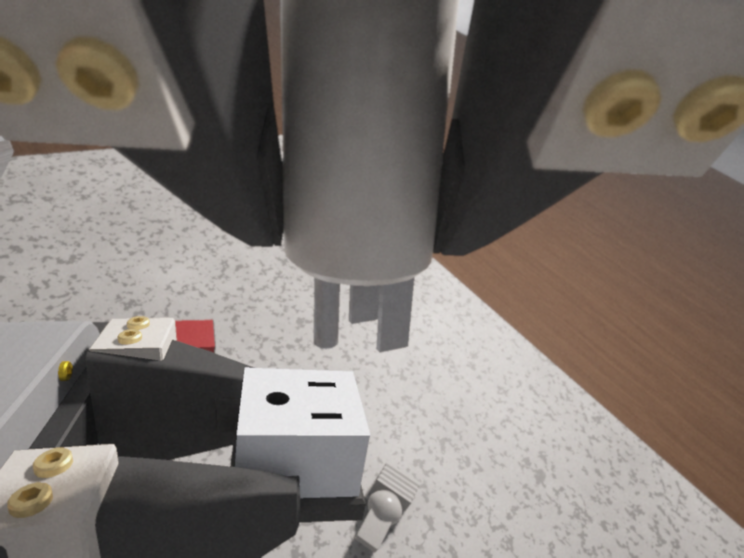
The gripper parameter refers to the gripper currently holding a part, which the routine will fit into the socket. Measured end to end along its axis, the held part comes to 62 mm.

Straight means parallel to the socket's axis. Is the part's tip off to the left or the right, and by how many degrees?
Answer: The right, 6°
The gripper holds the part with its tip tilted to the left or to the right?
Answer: The tip is tilted to the right.
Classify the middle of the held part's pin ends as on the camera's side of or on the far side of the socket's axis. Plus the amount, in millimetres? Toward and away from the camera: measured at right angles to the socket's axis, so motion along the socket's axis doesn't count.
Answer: 13 mm to the camera's side
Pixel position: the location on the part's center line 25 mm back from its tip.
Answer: x=359, y=214
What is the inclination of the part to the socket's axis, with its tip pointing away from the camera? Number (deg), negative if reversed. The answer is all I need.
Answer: 1
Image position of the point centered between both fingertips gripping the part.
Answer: x=358, y=227
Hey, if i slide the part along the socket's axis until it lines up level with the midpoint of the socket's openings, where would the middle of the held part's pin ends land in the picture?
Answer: x=337, y=438
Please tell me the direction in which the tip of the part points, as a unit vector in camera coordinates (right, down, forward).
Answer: [-0.05, 0.93, 0.35]
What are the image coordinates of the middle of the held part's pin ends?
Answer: x=353, y=339
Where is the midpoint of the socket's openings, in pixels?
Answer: x=302, y=398
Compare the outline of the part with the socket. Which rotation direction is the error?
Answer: Counterclockwise
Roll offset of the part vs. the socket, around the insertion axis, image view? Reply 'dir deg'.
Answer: ccw 16
